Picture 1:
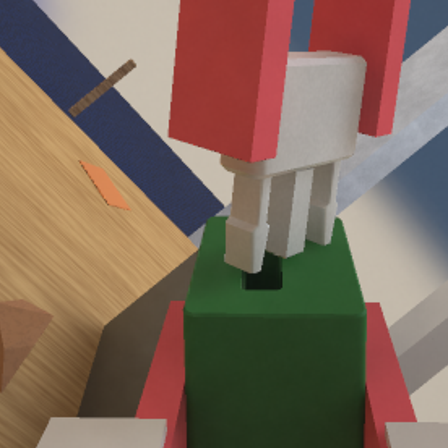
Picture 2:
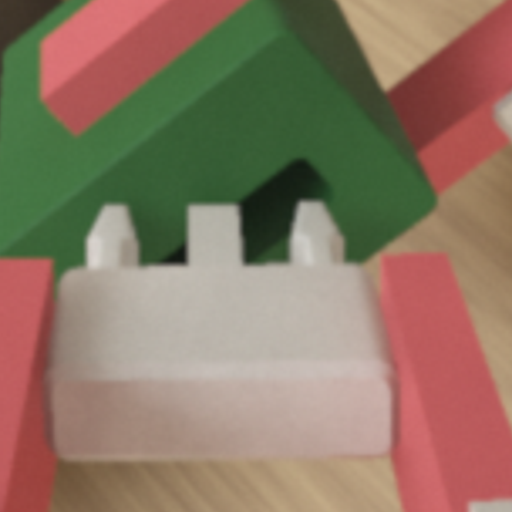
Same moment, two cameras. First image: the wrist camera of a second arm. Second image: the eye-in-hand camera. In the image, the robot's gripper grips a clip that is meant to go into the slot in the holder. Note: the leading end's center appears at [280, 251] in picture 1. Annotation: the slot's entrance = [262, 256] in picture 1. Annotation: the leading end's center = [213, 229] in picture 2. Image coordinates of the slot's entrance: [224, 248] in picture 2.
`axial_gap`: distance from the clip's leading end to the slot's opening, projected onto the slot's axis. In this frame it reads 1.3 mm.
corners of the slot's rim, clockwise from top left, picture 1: [246, 229], [280, 229], [282, 290], [240, 290]
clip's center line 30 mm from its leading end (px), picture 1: [300, 84]
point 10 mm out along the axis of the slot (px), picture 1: [262, 202]
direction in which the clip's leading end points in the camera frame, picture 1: [-0.11, 0.98, 0.16]
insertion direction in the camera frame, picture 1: [0.01, 0.98, 0.18]
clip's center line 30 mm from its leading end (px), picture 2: [219, 384]
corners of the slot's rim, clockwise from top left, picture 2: [110, 299], [301, 153], [340, 195], [149, 339]
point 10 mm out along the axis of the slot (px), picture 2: [235, 300]
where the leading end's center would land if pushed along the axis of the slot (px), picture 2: [212, 223]
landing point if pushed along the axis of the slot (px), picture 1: [280, 258]
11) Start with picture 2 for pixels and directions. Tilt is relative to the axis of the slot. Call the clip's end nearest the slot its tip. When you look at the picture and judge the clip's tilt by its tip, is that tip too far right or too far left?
The tip is too far right.
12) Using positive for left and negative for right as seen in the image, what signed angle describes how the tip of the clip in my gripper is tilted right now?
-4°
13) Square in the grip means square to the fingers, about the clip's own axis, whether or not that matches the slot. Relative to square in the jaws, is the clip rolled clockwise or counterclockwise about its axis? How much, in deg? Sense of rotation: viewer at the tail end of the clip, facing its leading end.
0 deg
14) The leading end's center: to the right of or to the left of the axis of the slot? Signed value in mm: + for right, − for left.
-1
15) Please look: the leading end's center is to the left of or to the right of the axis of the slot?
left
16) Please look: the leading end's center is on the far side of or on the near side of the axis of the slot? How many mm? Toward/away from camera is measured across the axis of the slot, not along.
near side, 3 mm
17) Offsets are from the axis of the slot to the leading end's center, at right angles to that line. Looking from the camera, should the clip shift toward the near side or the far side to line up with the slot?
Far side
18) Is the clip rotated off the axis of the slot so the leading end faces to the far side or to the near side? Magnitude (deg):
far side, 5 deg
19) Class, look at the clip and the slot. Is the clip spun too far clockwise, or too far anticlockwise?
clockwise
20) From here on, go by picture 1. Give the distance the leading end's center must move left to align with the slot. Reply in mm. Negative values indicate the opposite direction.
3
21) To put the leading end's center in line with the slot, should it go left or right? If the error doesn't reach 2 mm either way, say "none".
left
